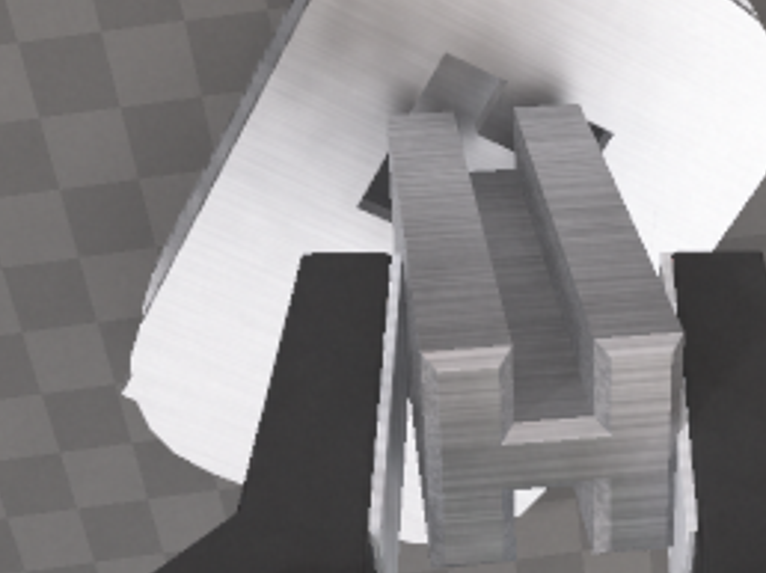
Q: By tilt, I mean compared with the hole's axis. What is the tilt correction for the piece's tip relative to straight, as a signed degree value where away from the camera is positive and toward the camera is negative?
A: -4°

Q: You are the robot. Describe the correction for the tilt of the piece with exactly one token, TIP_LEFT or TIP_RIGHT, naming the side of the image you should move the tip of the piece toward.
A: TIP_RIGHT

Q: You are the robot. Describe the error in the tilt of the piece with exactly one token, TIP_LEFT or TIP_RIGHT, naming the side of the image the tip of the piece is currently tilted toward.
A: TIP_LEFT

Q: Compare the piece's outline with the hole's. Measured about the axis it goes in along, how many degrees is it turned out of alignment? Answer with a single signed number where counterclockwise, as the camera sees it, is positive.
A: +30 degrees

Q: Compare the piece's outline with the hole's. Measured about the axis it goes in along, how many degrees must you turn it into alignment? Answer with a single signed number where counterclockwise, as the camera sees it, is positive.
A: -30 degrees

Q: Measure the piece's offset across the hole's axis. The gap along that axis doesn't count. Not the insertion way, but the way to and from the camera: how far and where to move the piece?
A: 1.1 mm closer to the camera
